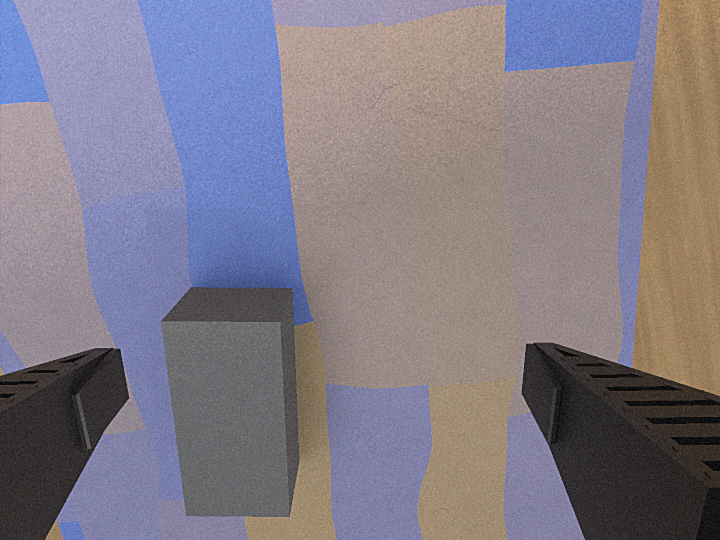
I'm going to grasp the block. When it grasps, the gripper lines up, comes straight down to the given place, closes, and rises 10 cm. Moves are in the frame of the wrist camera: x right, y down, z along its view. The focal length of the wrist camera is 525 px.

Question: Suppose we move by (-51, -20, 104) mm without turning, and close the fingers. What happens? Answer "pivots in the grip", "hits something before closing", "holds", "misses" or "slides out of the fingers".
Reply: misses

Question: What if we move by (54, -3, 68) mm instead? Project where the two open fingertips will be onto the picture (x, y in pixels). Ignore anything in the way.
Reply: (361, 328) and (615, 325)

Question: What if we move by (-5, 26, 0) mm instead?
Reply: (102, 489) and (499, 485)

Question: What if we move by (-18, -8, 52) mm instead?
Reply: (142, 318) and (418, 314)

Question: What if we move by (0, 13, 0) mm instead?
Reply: (125, 428) and (523, 424)

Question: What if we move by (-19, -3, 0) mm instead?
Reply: (41, 359) and (438, 354)

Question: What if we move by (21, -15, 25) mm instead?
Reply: (244, 301) and (572, 297)

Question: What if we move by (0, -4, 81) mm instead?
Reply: (220, 321) and (456, 318)
